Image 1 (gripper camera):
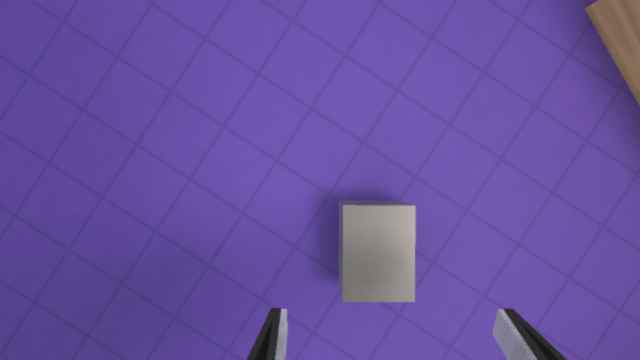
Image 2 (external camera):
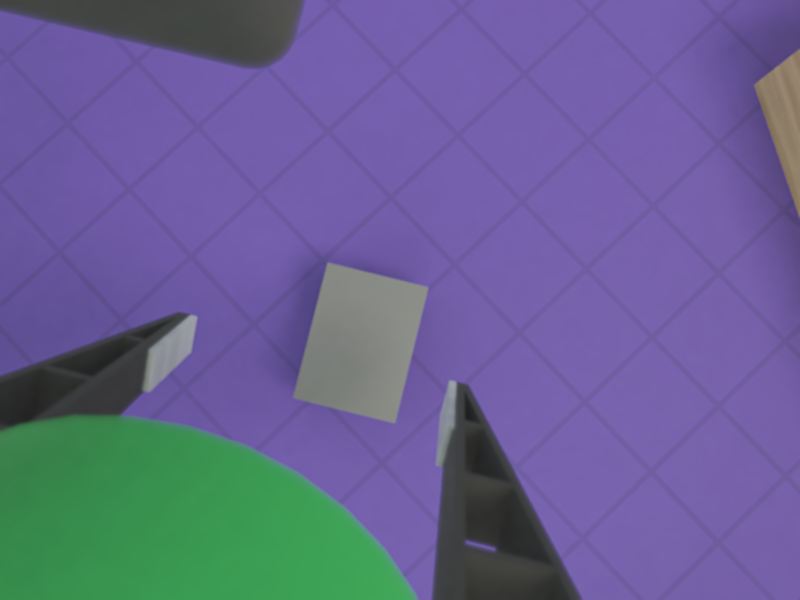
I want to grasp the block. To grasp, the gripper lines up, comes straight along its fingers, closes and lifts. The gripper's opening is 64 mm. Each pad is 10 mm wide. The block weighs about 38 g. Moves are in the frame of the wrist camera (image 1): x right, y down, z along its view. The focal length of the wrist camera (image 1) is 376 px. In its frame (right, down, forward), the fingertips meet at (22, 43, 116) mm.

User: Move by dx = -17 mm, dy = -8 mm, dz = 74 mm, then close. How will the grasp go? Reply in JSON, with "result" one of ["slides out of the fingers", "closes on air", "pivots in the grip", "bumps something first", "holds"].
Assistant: {"result": "bumps something first"}
